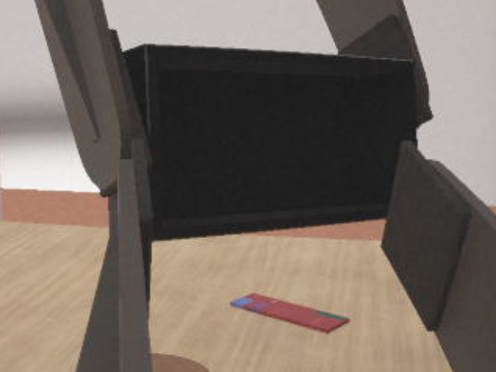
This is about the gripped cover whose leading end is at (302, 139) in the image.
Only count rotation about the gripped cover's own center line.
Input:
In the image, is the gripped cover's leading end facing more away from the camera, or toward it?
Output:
toward

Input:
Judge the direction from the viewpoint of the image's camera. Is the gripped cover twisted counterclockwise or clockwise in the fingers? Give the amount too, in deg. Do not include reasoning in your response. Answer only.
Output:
6° clockwise
